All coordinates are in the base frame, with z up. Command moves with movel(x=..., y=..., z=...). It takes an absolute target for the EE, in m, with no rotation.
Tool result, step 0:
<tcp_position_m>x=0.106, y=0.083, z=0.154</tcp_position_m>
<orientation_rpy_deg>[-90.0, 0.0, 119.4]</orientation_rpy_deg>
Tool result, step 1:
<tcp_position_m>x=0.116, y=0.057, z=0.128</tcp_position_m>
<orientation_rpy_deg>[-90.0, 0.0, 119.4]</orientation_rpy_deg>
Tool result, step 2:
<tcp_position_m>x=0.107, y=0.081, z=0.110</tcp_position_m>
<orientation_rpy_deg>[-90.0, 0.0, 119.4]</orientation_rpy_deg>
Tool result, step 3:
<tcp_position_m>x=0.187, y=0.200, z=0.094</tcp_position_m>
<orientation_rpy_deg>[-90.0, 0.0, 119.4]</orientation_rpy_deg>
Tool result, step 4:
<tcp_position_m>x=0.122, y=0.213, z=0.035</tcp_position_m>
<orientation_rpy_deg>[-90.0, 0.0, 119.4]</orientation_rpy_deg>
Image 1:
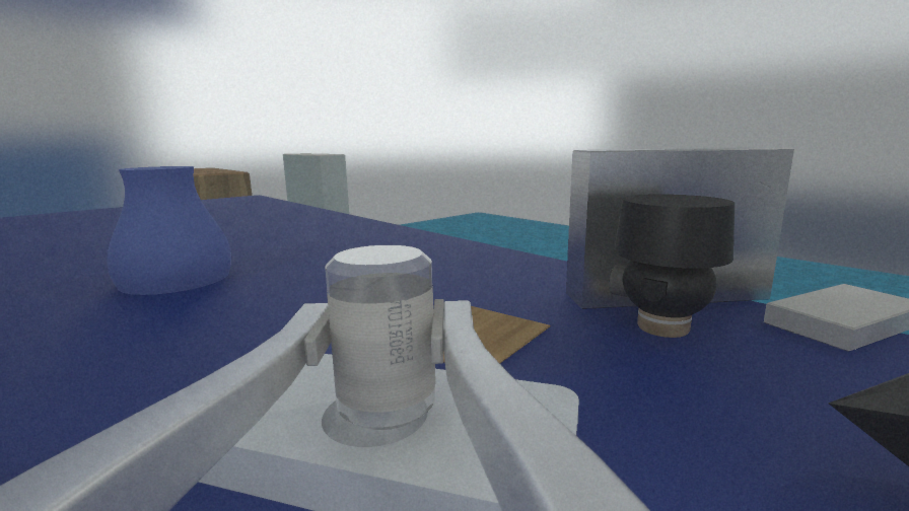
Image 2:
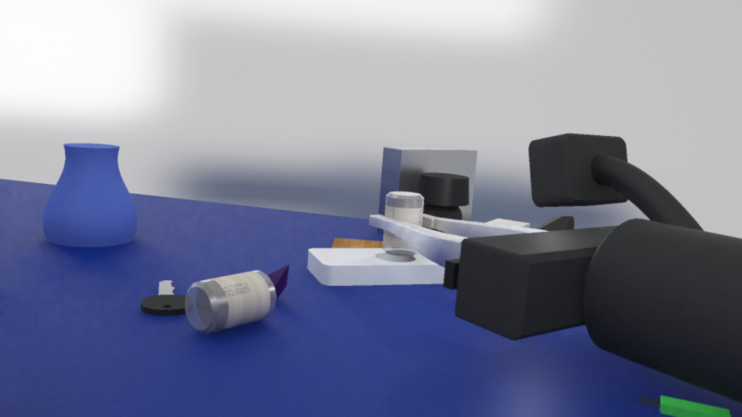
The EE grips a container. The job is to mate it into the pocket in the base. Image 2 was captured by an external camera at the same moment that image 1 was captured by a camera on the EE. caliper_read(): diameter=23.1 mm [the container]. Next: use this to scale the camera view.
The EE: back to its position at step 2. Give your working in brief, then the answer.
Now at x=0.122, y=0.213, z=0.035
Move by x=-0.015, y=-0.132, z=0.075
x: 0.122 - 0.015 = 0.107
y: 0.213 - 0.132 = 0.081
z: 0.035 + 0.075 = 0.110
Final answer: movel(x=0.107, y=0.081, z=0.110)
